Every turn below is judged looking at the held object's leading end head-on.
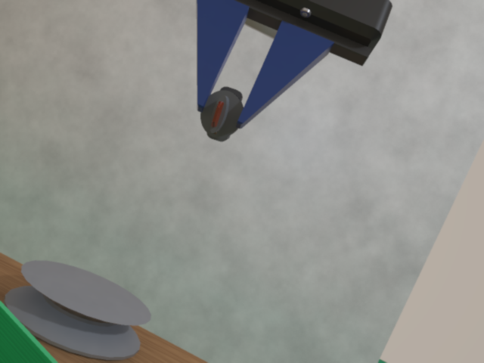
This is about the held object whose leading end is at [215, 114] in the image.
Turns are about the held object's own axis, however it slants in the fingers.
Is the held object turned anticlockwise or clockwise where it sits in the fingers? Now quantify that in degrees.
4° anticlockwise
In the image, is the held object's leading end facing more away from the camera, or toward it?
toward
